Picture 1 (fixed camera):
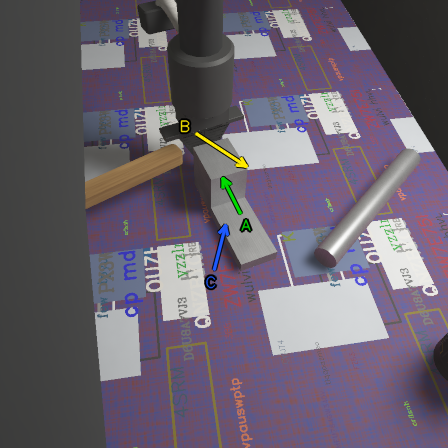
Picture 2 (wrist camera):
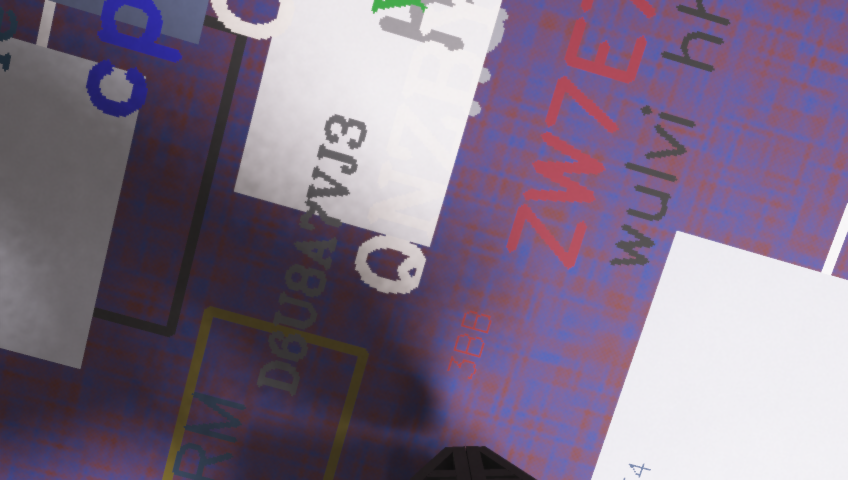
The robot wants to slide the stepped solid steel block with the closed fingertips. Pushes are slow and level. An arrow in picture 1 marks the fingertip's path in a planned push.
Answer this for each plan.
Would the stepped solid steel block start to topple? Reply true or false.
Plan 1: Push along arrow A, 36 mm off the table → false
